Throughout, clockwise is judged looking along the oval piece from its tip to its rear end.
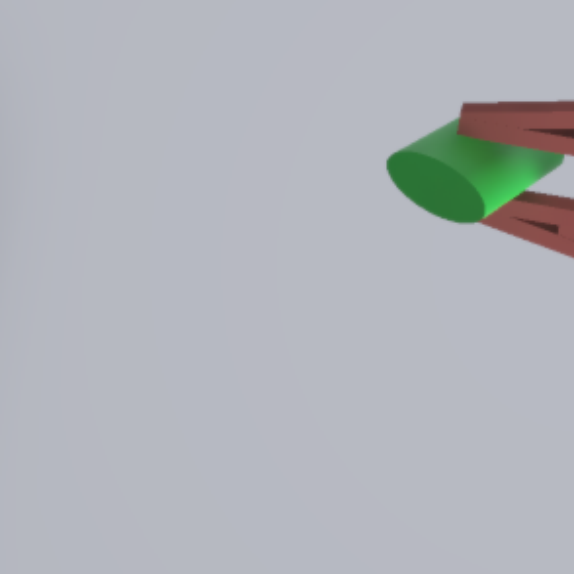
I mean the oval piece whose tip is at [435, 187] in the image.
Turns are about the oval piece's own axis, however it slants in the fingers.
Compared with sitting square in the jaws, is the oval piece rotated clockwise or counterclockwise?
clockwise
